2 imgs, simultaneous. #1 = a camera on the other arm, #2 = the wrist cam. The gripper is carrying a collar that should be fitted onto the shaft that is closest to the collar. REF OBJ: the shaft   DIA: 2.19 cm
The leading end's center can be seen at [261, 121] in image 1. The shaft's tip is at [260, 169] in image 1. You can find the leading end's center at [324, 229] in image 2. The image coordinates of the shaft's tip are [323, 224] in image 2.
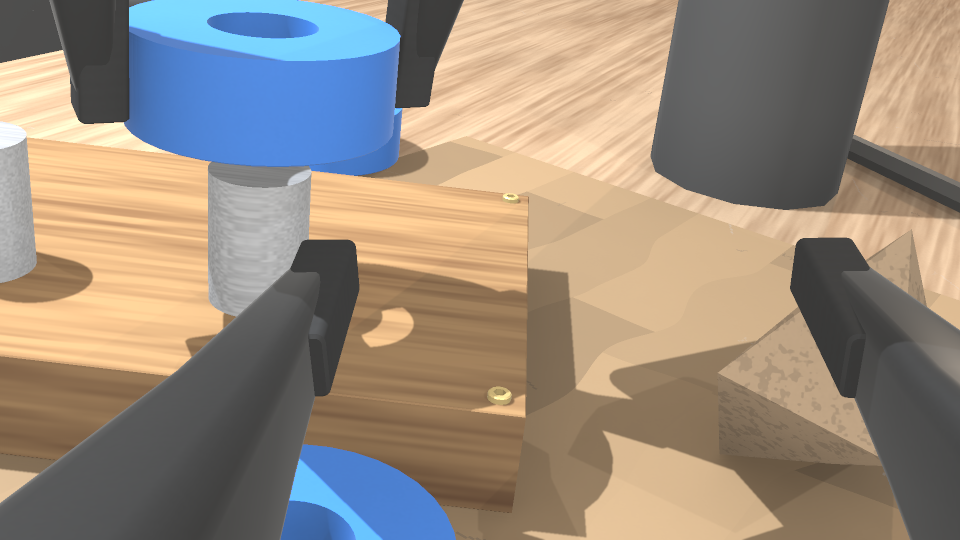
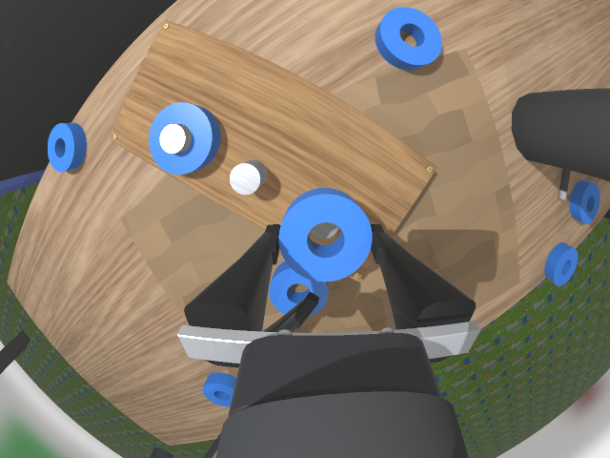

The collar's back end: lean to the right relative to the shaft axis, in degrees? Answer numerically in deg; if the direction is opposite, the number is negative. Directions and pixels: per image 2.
0
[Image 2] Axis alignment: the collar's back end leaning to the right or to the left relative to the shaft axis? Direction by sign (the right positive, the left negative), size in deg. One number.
0
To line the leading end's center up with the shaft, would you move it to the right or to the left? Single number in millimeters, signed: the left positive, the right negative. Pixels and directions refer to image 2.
0.1
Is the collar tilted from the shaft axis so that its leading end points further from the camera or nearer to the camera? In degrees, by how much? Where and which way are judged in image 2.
0°
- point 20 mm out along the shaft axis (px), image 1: [261, 78]
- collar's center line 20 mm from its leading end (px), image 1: [263, 26]
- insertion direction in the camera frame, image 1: [-0.11, 0.90, 0.42]
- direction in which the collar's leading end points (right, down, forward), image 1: [-0.11, 0.90, 0.42]
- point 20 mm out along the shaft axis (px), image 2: [324, 234]
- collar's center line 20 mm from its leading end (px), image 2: [325, 240]
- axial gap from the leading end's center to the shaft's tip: 10.7 mm
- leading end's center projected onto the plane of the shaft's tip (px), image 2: [323, 224]
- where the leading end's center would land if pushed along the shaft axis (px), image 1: [260, 169]
